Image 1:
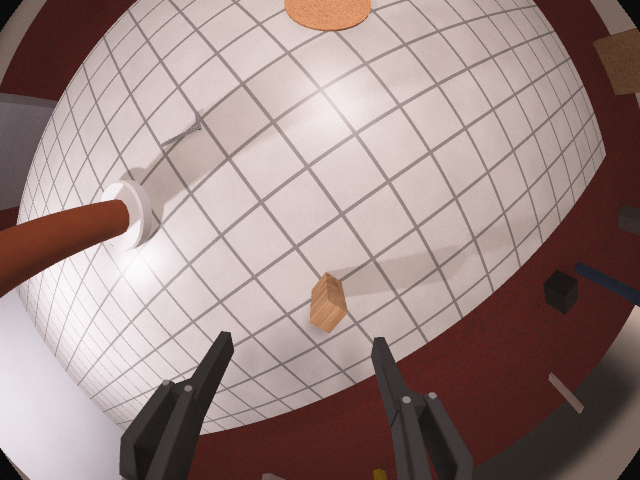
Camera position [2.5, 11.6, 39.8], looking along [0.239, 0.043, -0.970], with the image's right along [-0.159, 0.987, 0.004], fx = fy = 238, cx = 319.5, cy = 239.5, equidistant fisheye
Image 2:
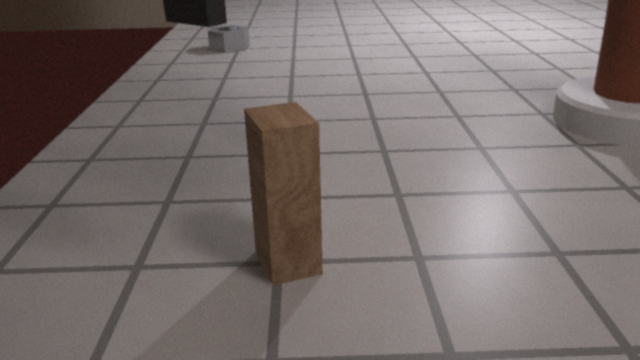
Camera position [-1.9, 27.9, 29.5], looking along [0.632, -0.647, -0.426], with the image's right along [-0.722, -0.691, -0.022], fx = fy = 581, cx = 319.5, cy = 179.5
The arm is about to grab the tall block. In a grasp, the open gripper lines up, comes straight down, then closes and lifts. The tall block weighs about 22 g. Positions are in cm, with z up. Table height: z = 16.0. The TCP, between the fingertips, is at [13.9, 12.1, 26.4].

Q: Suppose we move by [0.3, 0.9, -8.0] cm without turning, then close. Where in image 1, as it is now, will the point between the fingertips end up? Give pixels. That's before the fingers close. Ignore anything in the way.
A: [314, 300]

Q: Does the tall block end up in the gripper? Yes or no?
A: Yes
